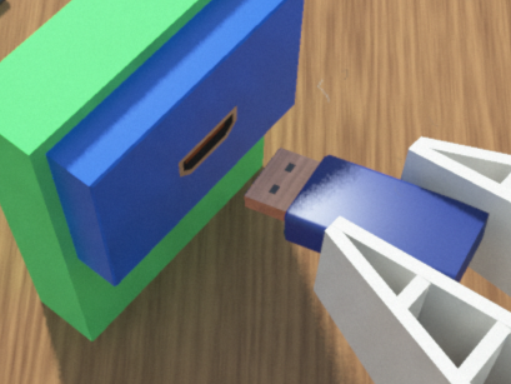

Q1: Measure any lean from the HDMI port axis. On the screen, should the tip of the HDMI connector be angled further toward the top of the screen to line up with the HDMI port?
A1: Yes

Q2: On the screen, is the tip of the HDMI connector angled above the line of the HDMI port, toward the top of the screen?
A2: No

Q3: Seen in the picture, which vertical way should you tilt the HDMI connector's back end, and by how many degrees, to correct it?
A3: Down, 14°

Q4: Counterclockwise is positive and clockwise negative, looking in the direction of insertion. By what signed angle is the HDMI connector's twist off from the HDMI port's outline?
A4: -9°

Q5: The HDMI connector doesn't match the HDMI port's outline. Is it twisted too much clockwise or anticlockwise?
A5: clockwise

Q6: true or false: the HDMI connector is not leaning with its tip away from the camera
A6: false
